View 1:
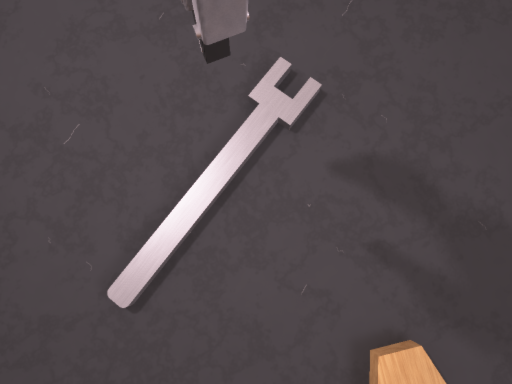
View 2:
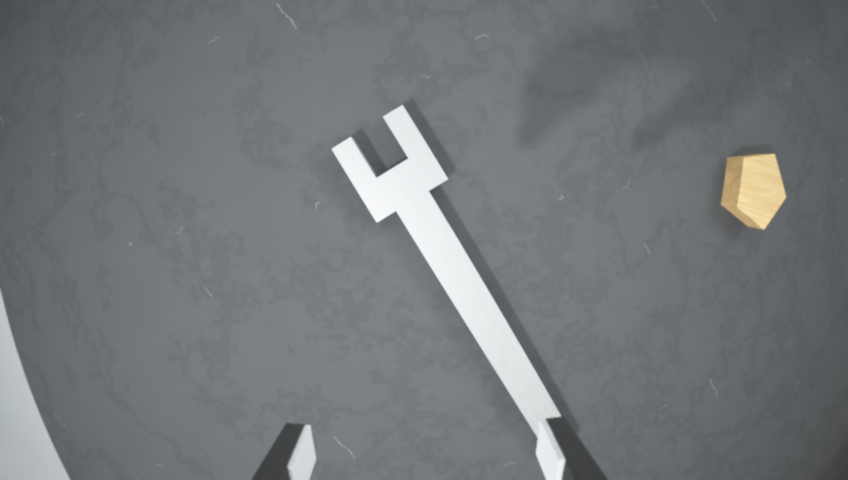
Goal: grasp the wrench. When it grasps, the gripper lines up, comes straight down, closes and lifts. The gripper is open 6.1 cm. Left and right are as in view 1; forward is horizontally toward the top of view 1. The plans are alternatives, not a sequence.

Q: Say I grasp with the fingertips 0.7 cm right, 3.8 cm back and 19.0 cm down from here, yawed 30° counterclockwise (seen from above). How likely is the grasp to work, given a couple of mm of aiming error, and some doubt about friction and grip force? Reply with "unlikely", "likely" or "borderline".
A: likely

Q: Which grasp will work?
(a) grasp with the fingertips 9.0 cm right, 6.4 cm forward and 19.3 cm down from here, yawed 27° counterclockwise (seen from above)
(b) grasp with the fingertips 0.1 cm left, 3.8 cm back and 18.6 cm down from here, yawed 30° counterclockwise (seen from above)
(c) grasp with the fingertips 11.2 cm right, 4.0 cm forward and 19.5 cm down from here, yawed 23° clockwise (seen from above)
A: (b)

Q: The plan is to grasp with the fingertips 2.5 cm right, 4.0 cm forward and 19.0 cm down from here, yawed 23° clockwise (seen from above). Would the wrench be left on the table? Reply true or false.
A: true

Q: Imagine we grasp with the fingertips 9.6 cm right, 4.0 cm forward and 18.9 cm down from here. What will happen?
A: It swings in the fingers, since they grip too far from its center of mass.

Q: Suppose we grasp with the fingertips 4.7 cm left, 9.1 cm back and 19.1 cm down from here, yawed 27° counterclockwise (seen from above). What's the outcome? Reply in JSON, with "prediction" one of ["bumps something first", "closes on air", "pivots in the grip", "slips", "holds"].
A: {"prediction": "pivots in the grip"}

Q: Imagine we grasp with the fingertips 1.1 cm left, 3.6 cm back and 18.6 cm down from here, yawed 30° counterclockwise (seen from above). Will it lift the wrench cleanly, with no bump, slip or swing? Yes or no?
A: Yes
